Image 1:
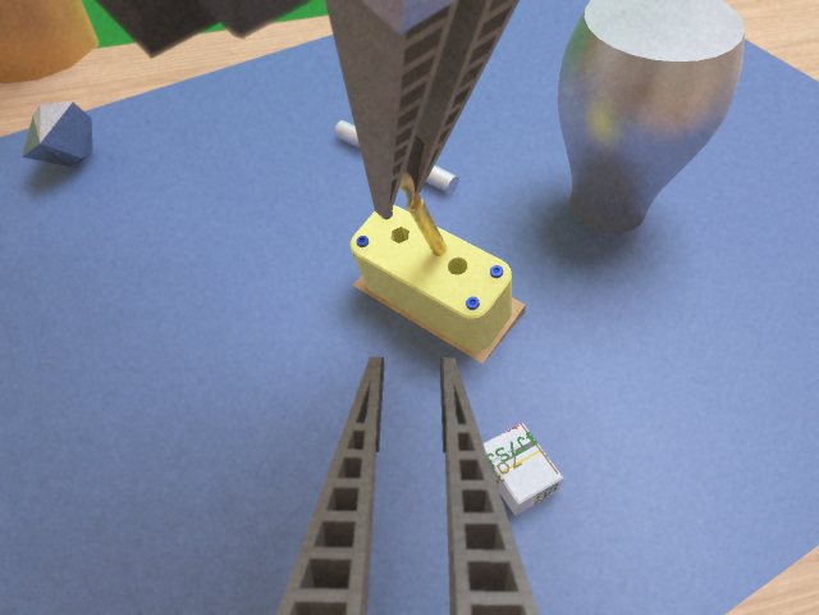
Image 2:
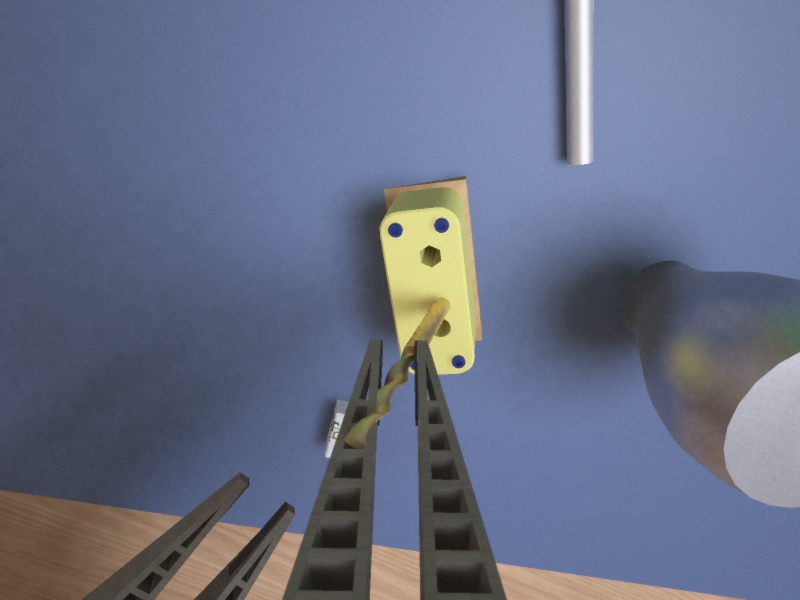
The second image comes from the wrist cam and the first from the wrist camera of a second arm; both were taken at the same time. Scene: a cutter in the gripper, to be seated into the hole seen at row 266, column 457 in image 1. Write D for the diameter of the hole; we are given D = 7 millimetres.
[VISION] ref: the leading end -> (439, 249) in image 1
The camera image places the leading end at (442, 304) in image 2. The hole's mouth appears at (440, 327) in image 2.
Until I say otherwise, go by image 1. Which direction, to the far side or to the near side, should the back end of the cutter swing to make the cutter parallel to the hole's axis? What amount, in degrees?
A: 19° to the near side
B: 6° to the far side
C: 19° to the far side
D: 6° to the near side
B
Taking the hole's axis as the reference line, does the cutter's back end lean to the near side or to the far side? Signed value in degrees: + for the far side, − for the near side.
-6
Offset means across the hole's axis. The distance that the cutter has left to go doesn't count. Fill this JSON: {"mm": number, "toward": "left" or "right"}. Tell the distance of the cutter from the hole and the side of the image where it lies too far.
{"mm": 5.1, "toward": "left"}
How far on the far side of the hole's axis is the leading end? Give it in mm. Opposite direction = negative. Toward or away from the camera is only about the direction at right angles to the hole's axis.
7.6
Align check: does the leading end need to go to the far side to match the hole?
No
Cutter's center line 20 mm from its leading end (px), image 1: (425, 223)
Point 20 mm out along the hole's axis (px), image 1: (452, 233)
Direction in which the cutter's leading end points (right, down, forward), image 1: [0.28, 0.35, 0.90]
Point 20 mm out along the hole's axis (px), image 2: (435, 357)
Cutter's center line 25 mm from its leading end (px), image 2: (421, 338)
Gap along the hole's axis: 0.9 mm
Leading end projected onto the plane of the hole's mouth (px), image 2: (442, 303)
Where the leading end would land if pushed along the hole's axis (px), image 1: (440, 250)
